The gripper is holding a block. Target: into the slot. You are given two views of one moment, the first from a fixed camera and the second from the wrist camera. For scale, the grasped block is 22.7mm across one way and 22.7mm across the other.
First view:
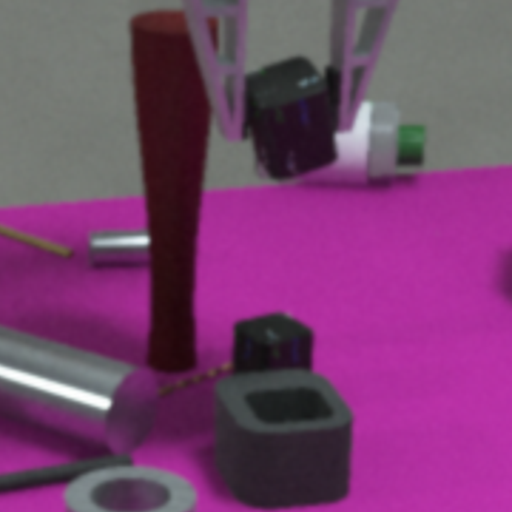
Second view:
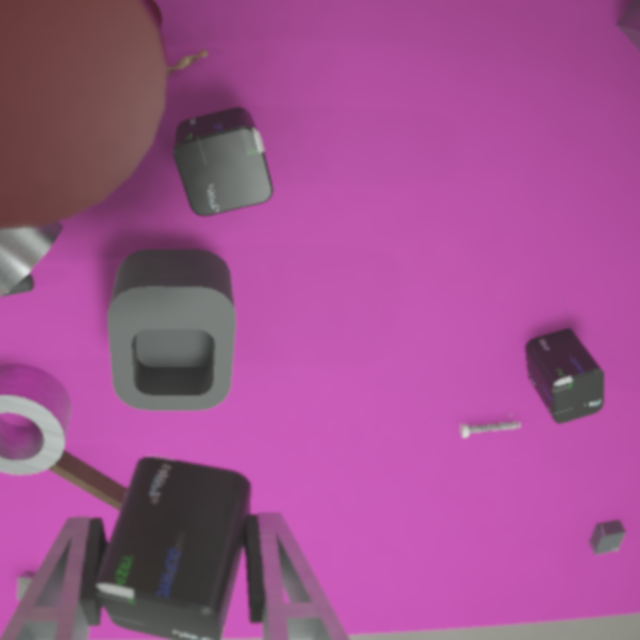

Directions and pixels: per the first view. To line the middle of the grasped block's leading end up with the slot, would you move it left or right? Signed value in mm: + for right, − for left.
0
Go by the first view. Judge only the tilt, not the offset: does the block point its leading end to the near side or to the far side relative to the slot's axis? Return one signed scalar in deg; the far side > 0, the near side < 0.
+17
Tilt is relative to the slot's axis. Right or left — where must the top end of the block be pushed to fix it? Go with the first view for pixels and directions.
It must be pushed to the right.
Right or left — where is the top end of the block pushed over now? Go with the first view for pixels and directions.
It is pushed over to the left.
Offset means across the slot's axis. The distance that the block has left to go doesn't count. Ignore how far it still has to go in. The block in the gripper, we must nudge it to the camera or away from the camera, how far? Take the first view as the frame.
To the camera, 23 mm.
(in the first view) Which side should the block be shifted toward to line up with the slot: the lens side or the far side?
the lens side
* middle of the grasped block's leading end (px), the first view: (296, 156)
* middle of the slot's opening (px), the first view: (288, 405)
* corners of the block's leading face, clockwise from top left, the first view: (254, 150), (315, 129), (339, 162), (276, 183)
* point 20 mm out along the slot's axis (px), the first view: (290, 347)
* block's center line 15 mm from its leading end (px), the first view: (289, 116)
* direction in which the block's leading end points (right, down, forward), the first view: [0.16, 0.72, 0.68]
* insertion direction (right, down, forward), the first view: [-0.02, 0.89, 0.46]
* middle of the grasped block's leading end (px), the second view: (196, 491)
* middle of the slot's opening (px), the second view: (173, 363)
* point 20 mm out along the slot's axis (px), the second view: (171, 402)
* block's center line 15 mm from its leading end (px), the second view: (177, 557)
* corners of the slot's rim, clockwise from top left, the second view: (130, 329), (216, 329), (212, 396), (134, 395)
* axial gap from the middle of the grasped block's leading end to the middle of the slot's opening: 76 mm
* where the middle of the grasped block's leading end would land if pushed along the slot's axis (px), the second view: (194, 304)
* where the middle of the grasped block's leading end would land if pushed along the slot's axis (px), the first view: (288, 377)
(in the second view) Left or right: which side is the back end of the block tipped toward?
Left
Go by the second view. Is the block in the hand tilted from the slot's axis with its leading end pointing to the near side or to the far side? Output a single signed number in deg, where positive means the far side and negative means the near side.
-13
